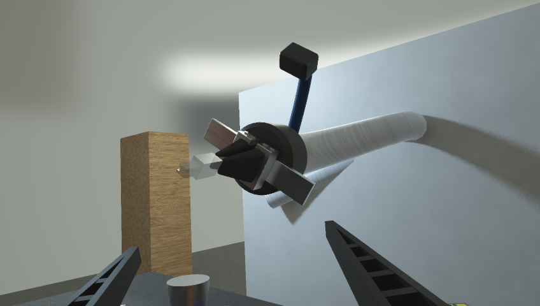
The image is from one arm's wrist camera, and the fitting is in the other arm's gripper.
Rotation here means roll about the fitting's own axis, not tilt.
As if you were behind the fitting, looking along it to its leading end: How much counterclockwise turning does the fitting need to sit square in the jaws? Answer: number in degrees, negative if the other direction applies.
-4
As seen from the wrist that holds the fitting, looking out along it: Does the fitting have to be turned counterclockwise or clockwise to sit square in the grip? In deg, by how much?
clockwise, 4 degrees
